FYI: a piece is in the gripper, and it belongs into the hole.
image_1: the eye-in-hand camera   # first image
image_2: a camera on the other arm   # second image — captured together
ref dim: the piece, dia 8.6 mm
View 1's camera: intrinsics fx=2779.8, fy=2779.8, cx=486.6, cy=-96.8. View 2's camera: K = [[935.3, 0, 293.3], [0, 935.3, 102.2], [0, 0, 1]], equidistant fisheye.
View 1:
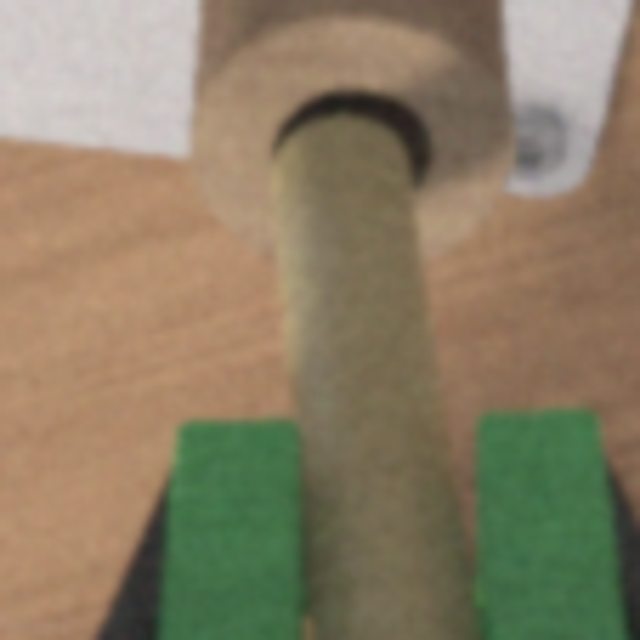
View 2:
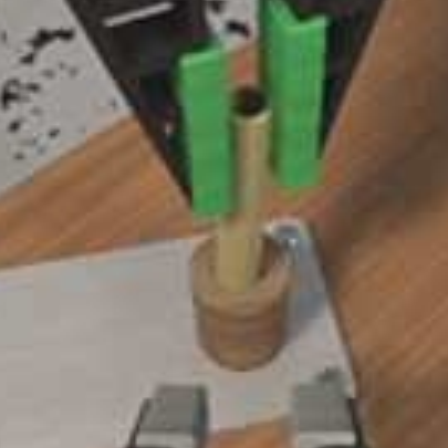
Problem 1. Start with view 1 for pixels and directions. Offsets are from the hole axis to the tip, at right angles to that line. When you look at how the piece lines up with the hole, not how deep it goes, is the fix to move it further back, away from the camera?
No
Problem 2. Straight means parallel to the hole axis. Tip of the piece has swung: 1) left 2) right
1
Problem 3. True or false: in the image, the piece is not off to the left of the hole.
False
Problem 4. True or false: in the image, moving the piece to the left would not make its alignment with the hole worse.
False
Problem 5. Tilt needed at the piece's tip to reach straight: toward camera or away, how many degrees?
Toward, 1.6°
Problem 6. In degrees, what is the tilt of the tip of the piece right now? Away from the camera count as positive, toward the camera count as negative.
+1.6°
